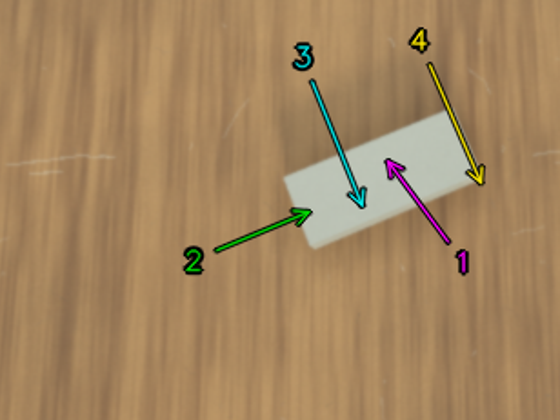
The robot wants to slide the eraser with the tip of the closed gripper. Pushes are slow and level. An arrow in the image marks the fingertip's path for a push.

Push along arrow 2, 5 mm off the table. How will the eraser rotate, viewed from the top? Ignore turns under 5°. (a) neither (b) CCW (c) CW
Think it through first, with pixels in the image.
The push goes from [216, 250] to [308, 211].
In the image, it goes mostly right.
The center of mass is at [383, 178].
The push's line passes through the center of mass.
Pushing right, through the center of mass, slides it with almost no turn.
Answer: a
